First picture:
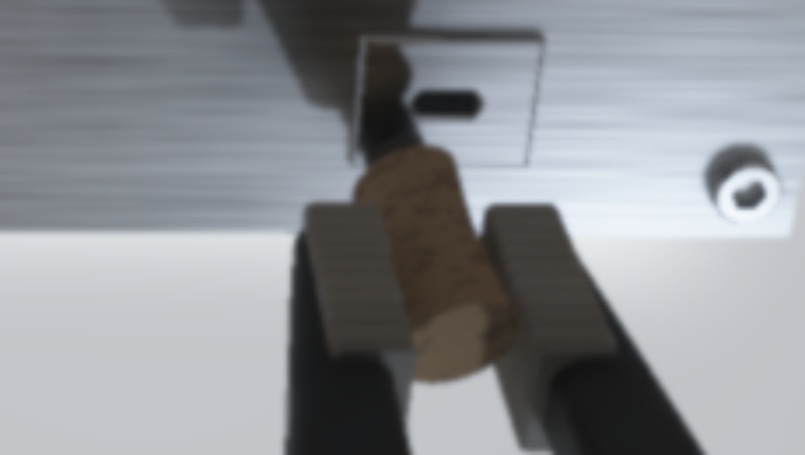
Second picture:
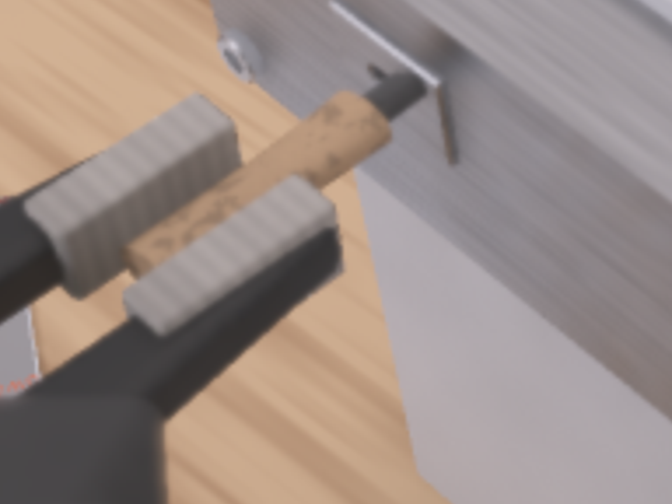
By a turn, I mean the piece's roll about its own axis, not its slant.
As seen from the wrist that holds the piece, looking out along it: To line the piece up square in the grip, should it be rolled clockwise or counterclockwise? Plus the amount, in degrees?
clockwise, 29°

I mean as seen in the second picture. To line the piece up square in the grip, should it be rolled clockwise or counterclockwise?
clockwise

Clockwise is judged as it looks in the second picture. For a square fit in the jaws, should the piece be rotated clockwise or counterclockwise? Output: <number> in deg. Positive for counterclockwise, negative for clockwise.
-29

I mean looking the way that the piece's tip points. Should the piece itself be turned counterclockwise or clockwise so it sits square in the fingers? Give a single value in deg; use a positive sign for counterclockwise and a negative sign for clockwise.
-29
